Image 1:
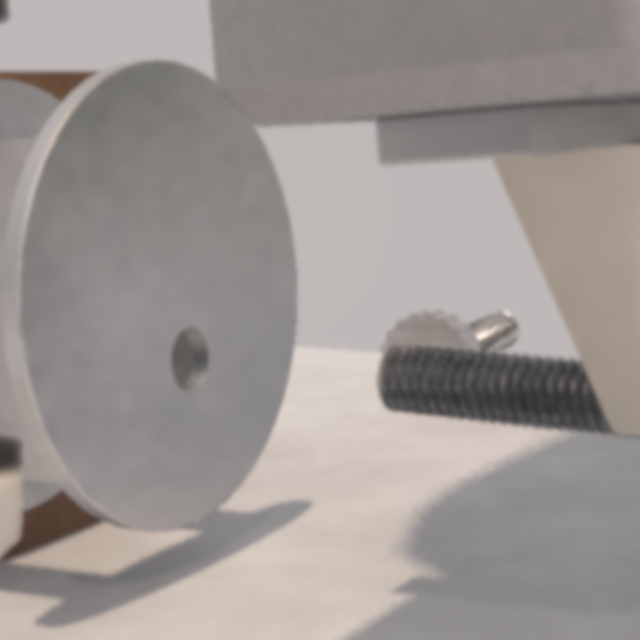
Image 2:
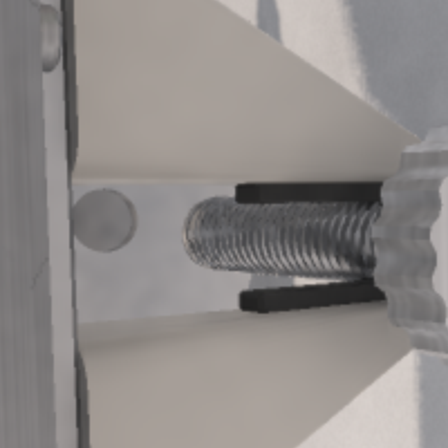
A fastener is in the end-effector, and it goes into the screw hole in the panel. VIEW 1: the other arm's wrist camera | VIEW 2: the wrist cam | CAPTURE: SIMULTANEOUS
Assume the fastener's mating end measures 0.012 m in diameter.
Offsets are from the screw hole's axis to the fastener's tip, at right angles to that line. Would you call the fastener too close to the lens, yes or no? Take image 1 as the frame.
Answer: Yes
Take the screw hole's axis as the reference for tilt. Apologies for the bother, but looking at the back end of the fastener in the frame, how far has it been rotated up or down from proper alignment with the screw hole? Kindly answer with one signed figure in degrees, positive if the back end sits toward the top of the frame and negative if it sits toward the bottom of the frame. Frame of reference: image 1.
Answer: -4°
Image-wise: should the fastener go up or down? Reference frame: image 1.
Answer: Up
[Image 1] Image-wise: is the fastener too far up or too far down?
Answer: Too far down
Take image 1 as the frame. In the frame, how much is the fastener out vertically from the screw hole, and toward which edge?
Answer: 2 mm, toward the bottom edge
